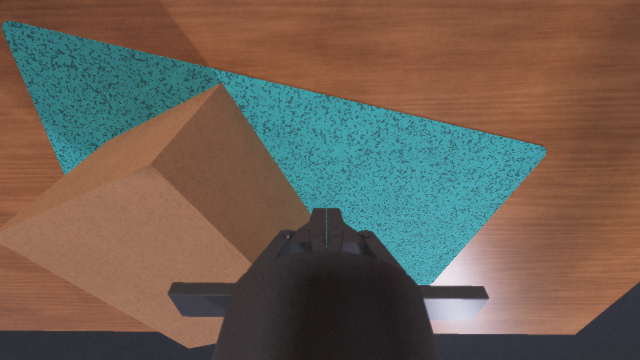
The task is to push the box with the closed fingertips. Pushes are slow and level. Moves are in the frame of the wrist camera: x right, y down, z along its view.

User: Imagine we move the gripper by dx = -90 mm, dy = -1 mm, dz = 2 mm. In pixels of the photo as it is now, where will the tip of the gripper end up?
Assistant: [174, 214]

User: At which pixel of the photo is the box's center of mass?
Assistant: [203, 228]

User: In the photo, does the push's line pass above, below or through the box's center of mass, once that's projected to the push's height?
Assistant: Above it

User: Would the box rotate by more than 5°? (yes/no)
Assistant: yes
